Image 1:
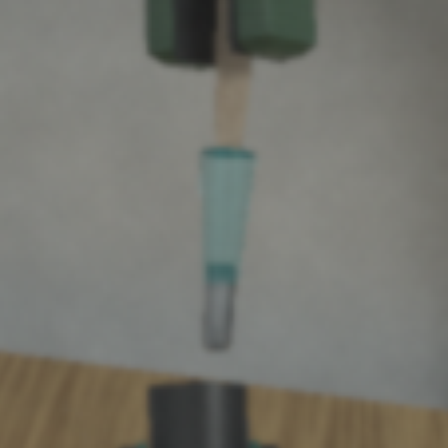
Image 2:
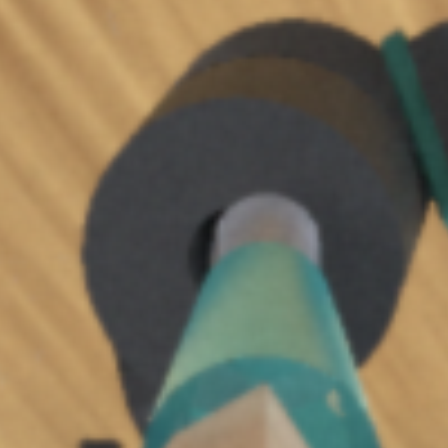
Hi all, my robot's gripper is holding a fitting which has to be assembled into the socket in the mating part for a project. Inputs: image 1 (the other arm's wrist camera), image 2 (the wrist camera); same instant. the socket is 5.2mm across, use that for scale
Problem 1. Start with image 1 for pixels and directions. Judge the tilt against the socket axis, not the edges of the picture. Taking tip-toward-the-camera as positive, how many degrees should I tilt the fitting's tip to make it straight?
5 degrees
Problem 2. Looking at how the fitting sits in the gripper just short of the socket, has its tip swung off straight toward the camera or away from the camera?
Its tip has swung 5° away from the camera.
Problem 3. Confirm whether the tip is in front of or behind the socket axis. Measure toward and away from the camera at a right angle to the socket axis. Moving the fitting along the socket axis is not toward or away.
Behind
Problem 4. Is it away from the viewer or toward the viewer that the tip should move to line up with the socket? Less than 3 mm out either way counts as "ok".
ok
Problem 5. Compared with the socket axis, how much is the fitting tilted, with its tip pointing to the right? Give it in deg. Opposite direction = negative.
-4
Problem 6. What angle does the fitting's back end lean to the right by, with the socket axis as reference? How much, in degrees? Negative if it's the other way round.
4
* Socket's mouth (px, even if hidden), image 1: (197, 386)
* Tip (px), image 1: (216, 350)
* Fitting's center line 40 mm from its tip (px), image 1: (231, 97)
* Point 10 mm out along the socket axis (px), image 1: (197, 322)
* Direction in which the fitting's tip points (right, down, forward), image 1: [-0.06, 1.00, -0.02]
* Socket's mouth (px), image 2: (241, 260)
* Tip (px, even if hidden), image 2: (267, 238)
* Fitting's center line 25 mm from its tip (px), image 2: (263, 418)
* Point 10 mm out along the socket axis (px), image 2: (212, 312)
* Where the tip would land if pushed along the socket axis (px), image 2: (281, 210)
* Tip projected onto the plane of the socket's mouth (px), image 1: (216, 387)
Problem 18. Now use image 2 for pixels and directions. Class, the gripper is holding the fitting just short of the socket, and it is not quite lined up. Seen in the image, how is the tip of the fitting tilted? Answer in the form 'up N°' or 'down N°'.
up 3°
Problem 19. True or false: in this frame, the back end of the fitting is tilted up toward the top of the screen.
False
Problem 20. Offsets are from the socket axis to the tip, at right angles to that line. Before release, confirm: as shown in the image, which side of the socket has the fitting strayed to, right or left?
Right
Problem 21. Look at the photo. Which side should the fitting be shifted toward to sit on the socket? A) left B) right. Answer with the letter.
A
